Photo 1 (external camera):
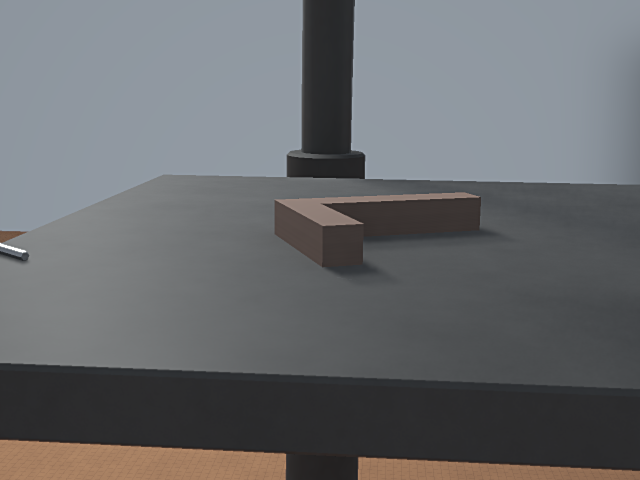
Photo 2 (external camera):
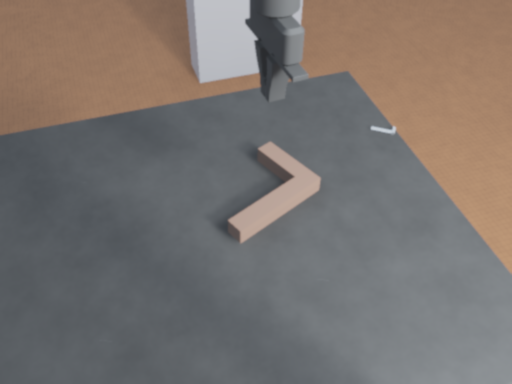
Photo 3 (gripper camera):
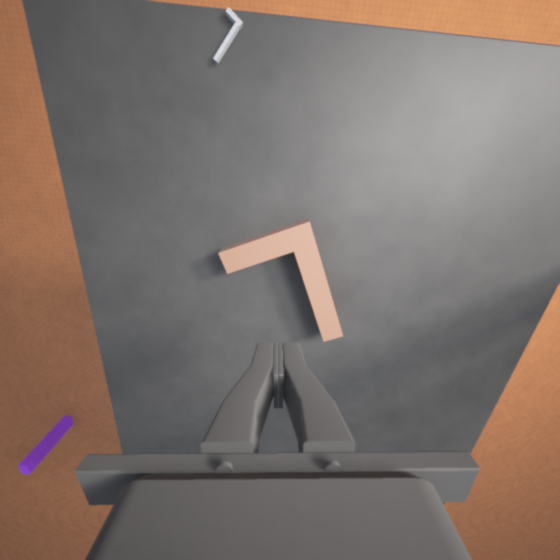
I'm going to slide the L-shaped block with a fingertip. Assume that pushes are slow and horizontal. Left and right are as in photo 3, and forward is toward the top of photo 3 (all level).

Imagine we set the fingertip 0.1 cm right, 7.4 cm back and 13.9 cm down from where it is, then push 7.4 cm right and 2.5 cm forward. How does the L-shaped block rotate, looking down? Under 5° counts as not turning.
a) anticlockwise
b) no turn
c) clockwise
a
